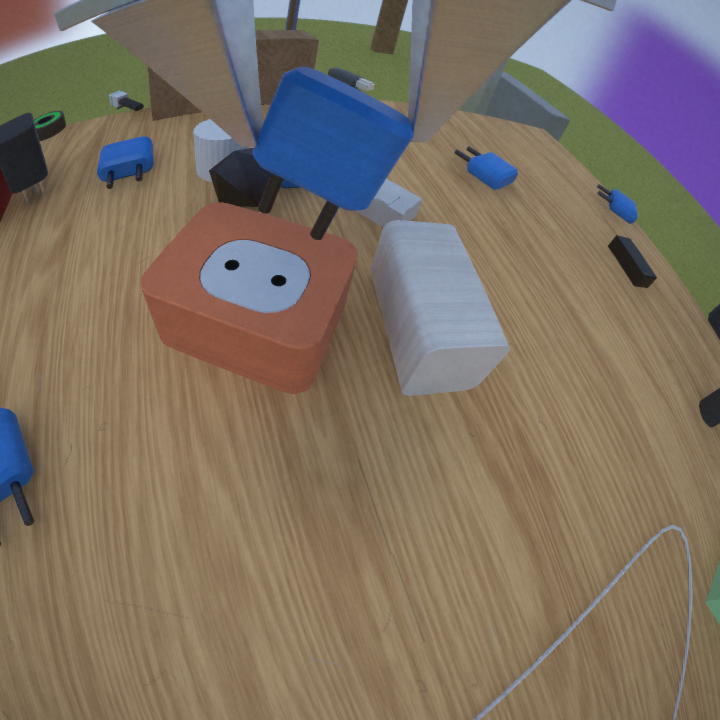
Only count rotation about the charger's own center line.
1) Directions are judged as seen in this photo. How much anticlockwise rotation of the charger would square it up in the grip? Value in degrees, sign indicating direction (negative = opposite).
13
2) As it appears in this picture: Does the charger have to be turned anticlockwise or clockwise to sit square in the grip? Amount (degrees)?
13° anticlockwise
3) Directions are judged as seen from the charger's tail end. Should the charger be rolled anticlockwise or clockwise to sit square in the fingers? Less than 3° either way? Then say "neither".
Anticlockwise
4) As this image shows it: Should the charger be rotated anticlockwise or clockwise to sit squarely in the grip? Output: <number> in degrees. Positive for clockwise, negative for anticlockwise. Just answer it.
-13
